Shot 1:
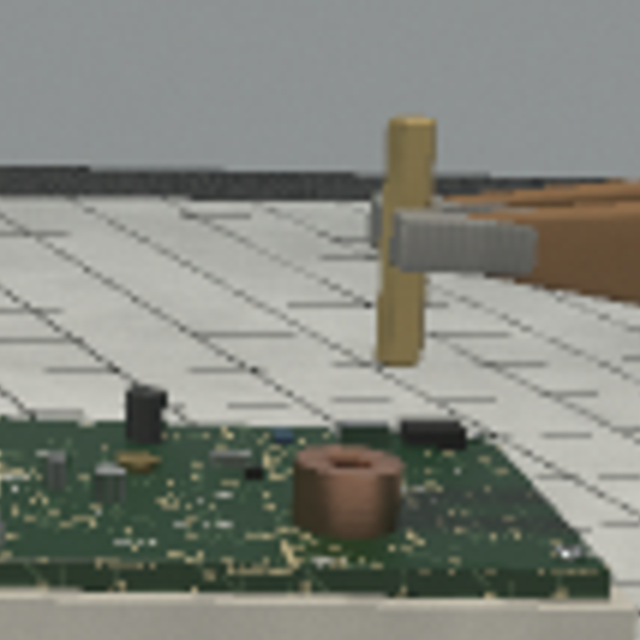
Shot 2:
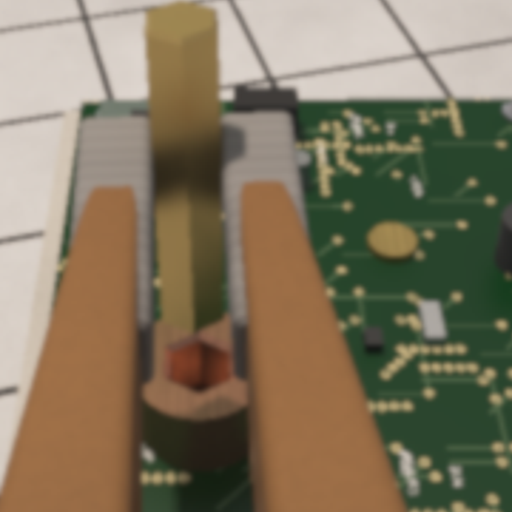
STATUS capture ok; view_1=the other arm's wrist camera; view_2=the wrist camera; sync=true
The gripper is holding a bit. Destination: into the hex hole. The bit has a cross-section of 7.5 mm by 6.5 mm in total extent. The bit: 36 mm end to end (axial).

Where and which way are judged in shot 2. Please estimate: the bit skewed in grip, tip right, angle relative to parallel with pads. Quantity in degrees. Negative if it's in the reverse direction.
0

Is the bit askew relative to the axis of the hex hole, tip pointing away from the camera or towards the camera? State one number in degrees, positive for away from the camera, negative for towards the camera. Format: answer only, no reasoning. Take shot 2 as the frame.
-2

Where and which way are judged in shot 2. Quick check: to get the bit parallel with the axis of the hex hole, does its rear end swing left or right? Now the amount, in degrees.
0°

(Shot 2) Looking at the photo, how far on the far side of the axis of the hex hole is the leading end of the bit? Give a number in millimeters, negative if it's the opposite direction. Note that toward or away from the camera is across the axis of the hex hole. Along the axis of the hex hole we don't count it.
-6.1

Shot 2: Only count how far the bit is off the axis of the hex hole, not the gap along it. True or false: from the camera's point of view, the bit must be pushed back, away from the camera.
True
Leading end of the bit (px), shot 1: x=398, y=362
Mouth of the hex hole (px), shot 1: x=349, y=460
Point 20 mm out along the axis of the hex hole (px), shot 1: x=360, y=332
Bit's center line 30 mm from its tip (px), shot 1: x=410, y=161
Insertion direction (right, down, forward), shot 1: [-0.10, 0.92, 0.38]
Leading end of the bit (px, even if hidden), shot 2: x=192, y=310
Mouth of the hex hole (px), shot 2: x=199, y=361
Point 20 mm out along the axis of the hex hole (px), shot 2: x=196, y=241
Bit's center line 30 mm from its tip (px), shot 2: x=183, y=76
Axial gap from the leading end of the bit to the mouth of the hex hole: 15.7 mm
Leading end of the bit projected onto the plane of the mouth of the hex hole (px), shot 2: x=195, y=403
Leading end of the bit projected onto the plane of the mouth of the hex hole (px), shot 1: x=389, y=462
